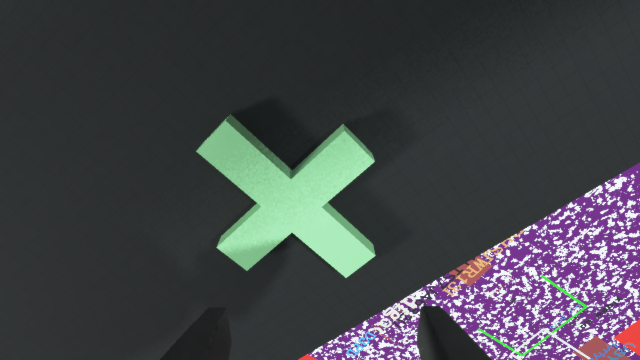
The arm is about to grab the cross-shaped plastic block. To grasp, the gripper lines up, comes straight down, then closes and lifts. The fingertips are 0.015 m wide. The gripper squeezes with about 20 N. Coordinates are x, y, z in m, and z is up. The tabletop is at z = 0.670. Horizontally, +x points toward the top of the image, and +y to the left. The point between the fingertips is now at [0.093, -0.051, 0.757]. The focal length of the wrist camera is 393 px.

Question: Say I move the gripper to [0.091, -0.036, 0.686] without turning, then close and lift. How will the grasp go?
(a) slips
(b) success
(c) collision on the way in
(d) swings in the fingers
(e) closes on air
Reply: e

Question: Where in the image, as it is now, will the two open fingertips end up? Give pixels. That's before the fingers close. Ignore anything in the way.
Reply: [229, 214] and [352, 213]

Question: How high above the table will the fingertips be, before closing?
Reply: 0.016 m
